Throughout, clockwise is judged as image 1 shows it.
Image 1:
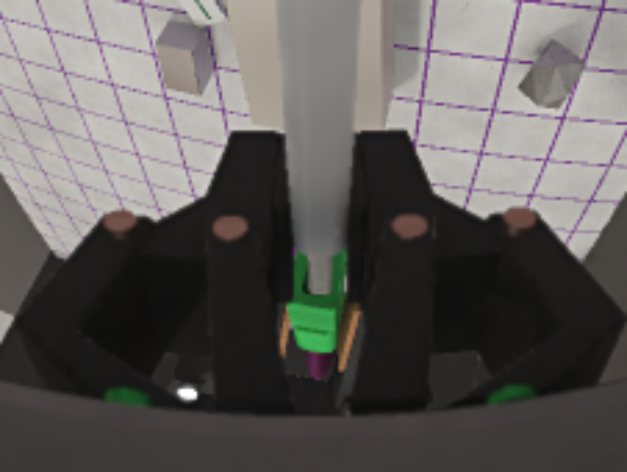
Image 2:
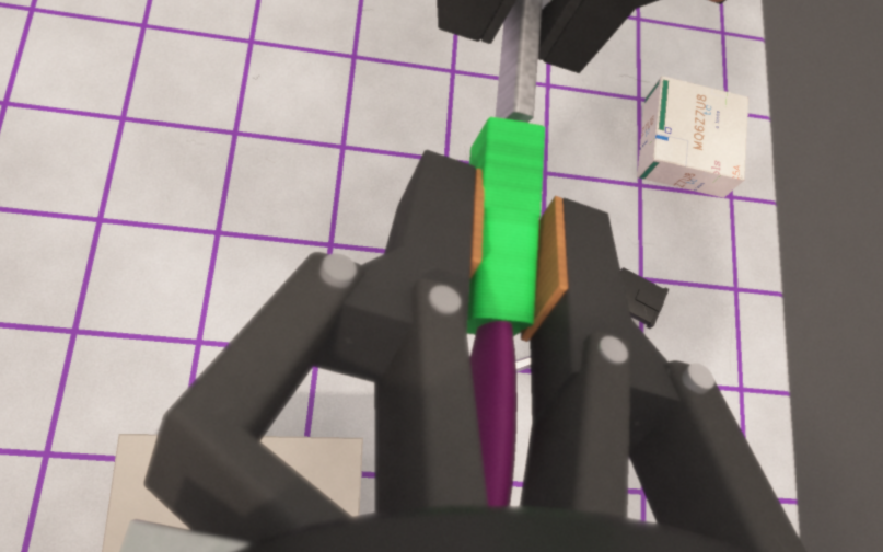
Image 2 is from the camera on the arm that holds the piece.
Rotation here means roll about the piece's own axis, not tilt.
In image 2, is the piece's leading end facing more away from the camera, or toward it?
Away
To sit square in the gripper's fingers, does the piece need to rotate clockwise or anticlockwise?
Anticlockwise
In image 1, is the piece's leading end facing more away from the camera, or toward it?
Toward
